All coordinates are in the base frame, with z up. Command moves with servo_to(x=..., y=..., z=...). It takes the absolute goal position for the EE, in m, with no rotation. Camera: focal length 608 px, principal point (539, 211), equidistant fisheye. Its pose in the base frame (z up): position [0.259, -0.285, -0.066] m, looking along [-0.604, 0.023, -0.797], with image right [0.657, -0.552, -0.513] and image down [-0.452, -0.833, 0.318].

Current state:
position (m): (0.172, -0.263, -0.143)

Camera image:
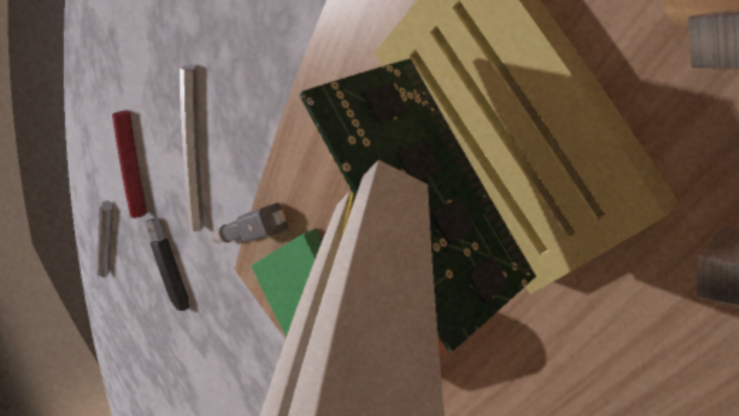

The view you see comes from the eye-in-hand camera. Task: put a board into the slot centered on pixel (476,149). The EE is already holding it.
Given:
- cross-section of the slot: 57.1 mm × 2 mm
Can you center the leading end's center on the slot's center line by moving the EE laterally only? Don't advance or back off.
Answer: servo_to(x=0.170, y=-0.259, z=-0.143)
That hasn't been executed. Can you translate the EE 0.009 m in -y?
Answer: servo_to(x=0.172, y=-0.272, z=-0.143)
